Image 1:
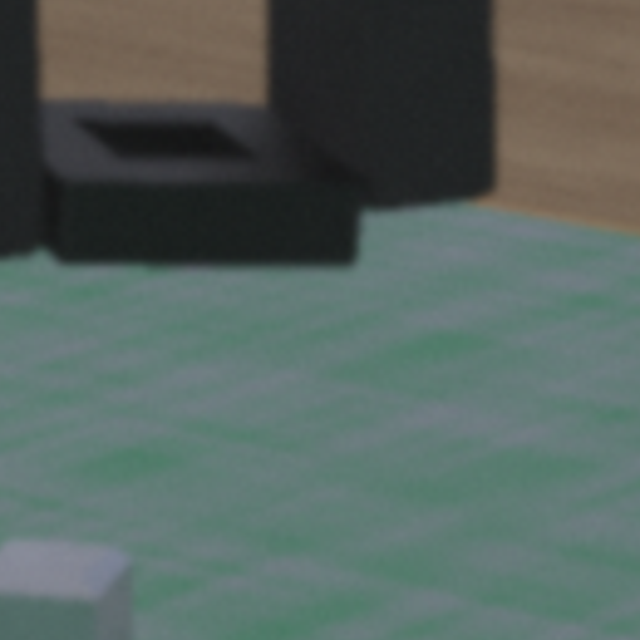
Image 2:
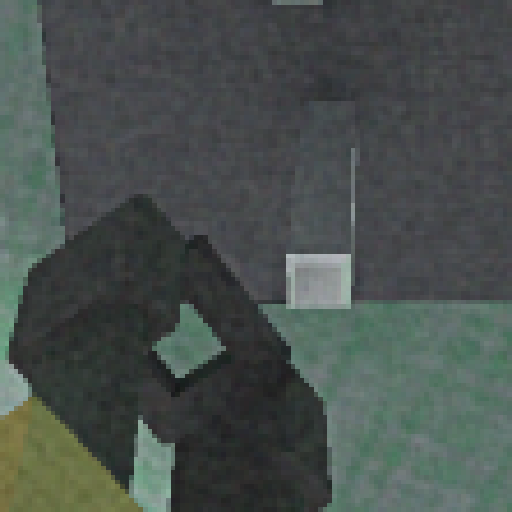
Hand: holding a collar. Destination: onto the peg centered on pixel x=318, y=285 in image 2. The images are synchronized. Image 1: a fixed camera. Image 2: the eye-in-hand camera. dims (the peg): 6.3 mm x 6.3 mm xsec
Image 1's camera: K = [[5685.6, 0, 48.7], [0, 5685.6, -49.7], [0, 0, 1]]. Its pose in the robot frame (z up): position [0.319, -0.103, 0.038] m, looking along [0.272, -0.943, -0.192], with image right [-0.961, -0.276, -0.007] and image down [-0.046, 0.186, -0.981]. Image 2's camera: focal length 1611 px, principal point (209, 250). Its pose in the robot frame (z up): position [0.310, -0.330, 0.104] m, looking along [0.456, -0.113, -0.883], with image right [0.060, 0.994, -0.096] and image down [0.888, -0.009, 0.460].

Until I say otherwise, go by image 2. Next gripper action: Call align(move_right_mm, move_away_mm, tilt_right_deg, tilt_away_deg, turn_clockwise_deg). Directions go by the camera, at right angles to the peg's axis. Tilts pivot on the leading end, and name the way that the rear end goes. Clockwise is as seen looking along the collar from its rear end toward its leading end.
align(12.1, -0.1, 2, 6, 34)
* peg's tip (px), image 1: (46, 557)
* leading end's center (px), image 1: (158, 225)
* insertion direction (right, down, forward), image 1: [0.01, 0.98, 0.19]
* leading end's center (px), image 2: (185, 331)
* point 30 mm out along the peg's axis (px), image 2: (305, 457)
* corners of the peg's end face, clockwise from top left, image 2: (294, 264), (341, 264), (342, 306), (295, 306)
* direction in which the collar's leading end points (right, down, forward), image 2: [0.11, -0.37, 0.92]
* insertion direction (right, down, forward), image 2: [0.10, -0.46, 0.88]
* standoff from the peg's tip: 13 mm
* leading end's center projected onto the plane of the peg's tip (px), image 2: (198, 268)
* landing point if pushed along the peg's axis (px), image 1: (159, 486)

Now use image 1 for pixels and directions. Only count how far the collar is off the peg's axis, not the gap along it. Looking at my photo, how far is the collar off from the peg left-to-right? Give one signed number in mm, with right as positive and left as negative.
+5 mm

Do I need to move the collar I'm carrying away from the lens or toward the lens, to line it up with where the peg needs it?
I need to move it toward the lens.
